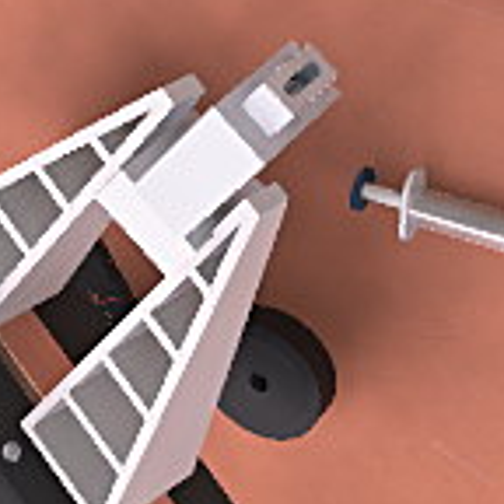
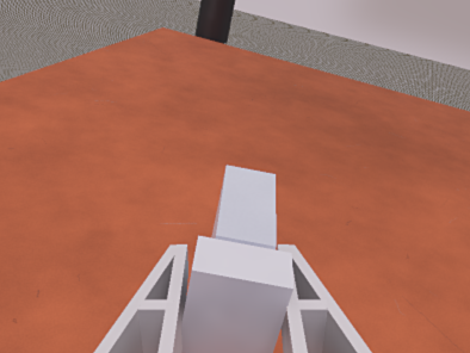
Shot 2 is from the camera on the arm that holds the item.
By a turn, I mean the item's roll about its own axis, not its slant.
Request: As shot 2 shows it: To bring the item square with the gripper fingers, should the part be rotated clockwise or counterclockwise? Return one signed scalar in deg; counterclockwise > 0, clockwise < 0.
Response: +10
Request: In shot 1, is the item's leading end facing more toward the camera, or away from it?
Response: Toward
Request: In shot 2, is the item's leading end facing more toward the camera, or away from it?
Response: Away
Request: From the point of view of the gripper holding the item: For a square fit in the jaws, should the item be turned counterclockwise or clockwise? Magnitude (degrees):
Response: 10 degrees counterclockwise
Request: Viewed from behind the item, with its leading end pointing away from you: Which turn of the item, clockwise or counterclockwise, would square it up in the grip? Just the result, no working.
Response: Counterclockwise
